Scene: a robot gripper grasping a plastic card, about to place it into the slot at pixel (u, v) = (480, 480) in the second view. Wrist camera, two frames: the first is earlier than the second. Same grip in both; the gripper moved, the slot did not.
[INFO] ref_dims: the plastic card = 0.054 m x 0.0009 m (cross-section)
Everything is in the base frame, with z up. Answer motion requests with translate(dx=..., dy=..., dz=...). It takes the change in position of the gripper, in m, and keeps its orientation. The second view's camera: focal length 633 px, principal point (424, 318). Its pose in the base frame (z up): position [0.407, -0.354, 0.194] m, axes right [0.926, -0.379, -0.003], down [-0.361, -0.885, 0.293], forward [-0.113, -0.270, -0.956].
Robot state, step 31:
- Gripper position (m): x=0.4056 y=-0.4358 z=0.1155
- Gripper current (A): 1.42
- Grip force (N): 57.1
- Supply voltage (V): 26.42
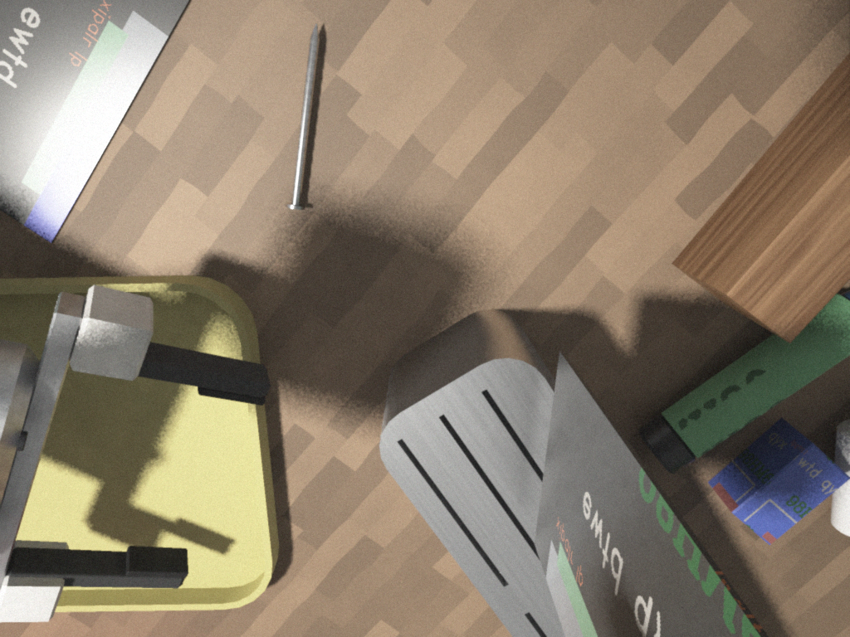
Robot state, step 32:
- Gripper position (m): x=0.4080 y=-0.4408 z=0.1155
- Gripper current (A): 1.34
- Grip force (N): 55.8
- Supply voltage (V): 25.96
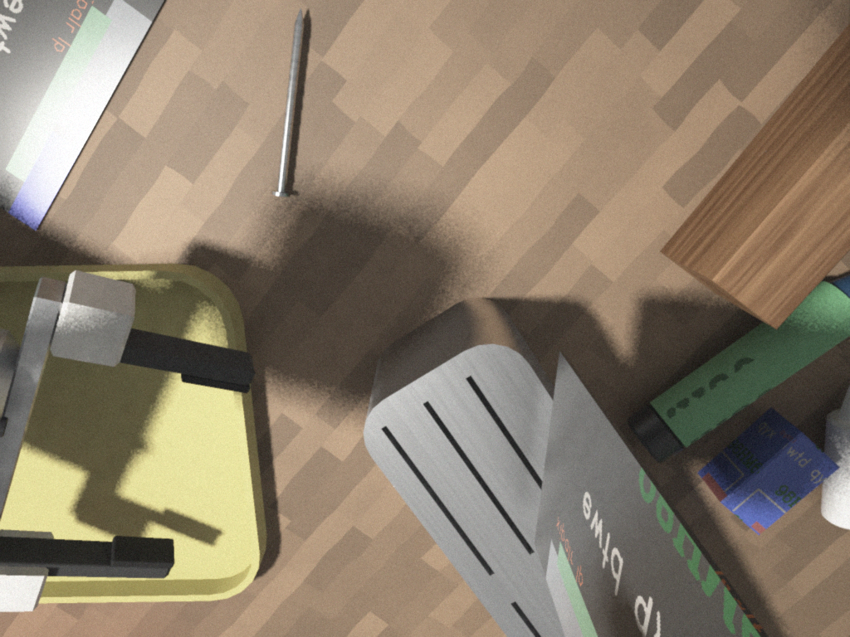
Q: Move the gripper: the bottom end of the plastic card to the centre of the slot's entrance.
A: translate(dx=-0.0195, dy=-0.0064, dz=-0.0084)
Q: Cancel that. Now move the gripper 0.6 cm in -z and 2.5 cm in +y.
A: translate(dx=0.0000, dy=0.0250, dz=-0.0060)
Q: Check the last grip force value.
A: 55.8 N
